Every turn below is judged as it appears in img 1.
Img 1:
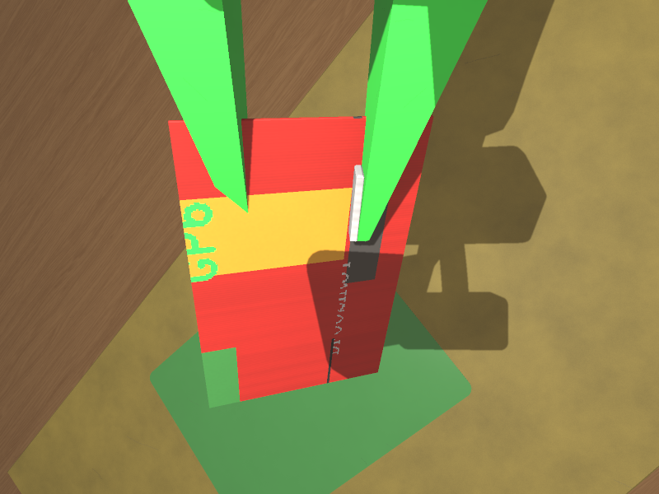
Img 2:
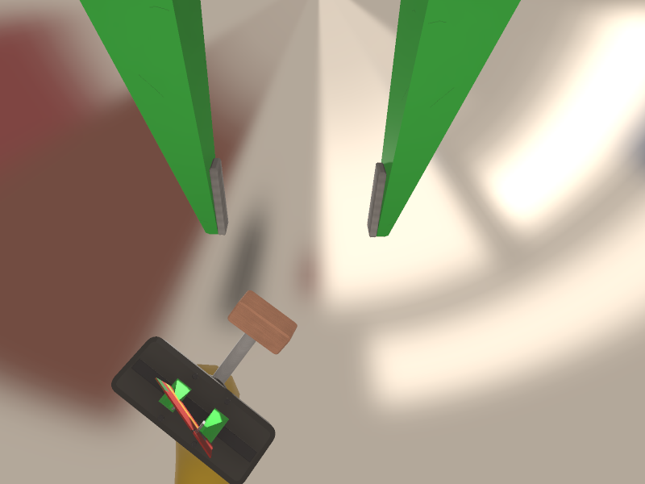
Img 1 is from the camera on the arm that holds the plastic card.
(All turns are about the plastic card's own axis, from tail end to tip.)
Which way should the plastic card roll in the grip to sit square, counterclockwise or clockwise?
Clockwise
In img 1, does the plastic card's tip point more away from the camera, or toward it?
Away
